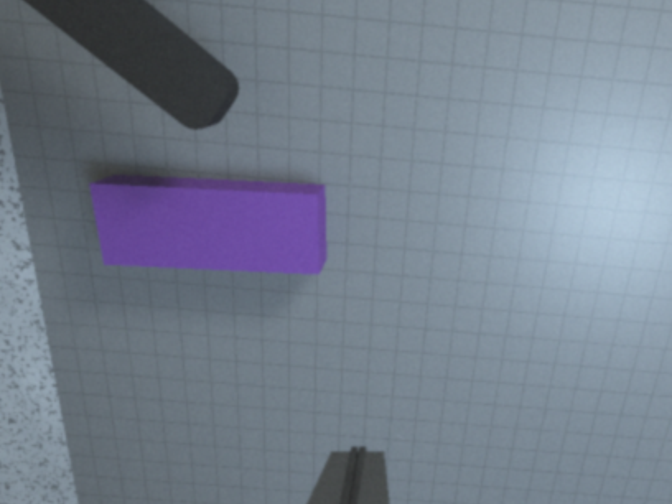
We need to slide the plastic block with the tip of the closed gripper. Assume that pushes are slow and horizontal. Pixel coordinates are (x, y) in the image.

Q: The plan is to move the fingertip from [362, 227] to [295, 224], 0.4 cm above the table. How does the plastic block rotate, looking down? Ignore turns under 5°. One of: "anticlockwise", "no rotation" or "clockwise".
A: no rotation

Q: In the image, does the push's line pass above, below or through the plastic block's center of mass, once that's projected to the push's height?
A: Through it

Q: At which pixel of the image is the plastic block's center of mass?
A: [216, 224]

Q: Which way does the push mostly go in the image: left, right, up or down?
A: left
